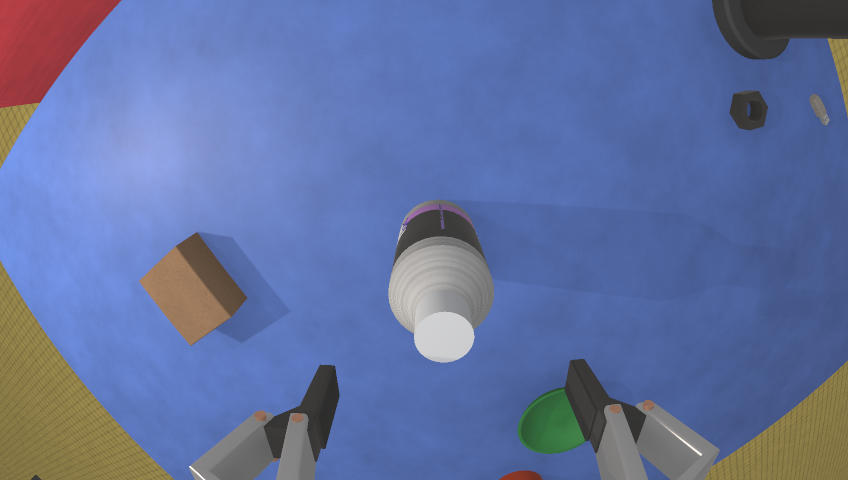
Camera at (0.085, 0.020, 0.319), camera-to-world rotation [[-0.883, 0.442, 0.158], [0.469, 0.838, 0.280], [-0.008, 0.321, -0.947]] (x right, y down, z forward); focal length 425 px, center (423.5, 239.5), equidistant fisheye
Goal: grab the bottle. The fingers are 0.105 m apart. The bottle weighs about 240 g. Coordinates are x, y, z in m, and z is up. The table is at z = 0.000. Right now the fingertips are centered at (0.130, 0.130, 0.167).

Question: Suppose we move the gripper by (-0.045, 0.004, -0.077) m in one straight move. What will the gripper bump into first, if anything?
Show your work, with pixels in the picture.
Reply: Path of the gripper's tip: (453, 381) to (517, 275)
Height above the table: 0.167 m to 0.089 m
After 0.058 m, a finger hits the bottle at (401, 303).
Answer: The bottle

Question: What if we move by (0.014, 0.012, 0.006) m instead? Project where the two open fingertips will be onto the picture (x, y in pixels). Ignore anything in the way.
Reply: (324, 416) and (550, 413)

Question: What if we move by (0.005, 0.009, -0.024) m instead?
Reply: (347, 368) and (551, 364)

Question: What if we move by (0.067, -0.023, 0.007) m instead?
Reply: (202, 394) and (414, 408)

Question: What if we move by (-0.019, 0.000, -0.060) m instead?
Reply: (384, 304) and (567, 300)

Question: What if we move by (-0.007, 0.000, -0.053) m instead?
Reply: (365, 318) and (551, 314)

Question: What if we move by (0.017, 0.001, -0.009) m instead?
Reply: (313, 382) and (529, 380)

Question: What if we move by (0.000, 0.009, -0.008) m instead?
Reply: (351, 384) and (568, 378)

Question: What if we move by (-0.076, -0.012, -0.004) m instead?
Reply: (479, 286) and (697, 276)
